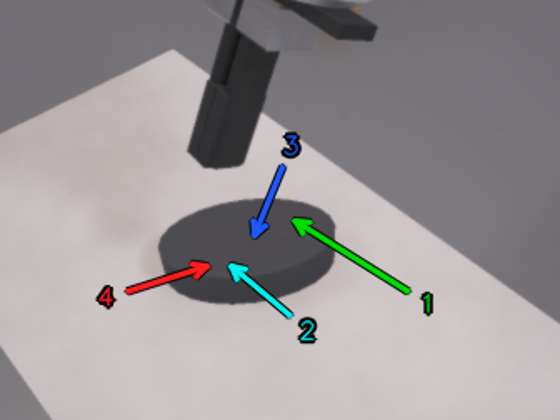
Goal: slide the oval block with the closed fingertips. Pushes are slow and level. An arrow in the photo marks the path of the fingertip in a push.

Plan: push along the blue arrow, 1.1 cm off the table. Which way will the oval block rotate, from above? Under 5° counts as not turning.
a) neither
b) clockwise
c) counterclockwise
a
